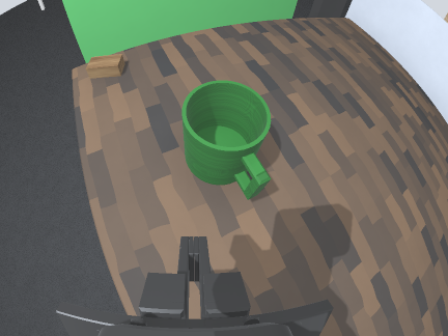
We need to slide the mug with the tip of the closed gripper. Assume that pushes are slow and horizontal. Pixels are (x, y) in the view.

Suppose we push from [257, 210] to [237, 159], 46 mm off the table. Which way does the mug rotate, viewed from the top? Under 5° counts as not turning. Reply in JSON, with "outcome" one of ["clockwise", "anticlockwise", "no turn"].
{"outcome": "no turn"}
